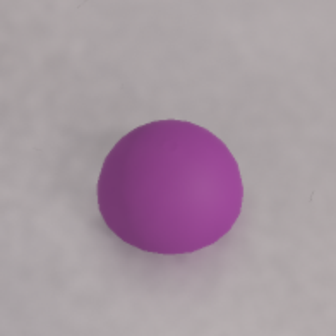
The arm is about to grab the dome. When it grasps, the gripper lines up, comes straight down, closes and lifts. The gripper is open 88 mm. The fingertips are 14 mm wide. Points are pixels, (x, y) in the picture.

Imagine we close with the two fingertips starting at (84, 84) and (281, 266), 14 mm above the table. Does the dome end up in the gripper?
No.
